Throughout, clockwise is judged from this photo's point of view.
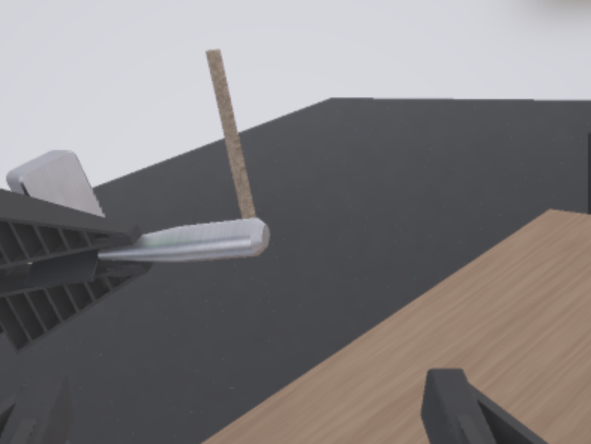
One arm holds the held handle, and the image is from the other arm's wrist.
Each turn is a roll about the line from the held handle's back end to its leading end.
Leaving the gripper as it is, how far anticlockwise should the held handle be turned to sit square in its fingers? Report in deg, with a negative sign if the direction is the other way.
-27
